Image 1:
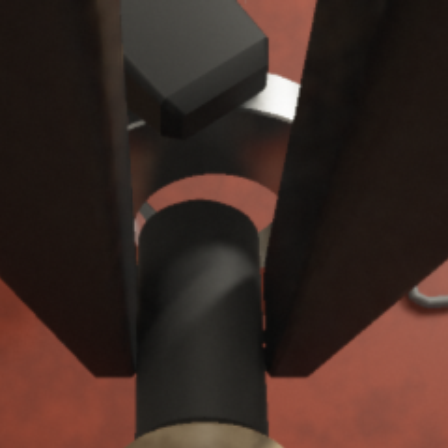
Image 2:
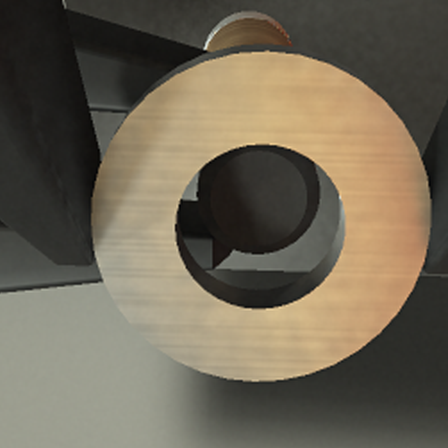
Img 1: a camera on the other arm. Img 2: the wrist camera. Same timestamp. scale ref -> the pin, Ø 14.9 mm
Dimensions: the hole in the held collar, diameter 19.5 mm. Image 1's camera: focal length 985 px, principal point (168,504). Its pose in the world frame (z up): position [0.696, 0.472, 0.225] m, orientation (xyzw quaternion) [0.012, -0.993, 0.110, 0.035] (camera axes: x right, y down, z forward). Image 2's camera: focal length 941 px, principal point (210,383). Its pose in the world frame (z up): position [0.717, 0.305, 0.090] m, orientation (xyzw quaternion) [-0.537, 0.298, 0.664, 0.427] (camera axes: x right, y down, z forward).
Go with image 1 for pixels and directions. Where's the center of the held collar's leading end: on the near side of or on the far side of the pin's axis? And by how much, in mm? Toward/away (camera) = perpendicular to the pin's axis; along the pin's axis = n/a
far side, 0.2 mm

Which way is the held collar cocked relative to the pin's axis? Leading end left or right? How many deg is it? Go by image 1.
0°

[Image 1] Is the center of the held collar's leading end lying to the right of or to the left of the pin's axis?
right

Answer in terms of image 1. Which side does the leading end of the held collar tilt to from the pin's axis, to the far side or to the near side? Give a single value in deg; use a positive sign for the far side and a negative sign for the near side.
0
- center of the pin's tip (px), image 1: (198,232)
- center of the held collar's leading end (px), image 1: (211,231)
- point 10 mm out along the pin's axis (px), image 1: (197,171)
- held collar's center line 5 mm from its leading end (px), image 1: (211,200)
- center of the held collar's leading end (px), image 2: (259,213)
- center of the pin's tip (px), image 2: (258,199)
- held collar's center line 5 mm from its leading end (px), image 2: (259,226)
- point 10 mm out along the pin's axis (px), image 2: (260,225)
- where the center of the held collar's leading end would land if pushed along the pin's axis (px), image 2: (259,213)
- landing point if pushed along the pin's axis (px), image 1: (211,232)
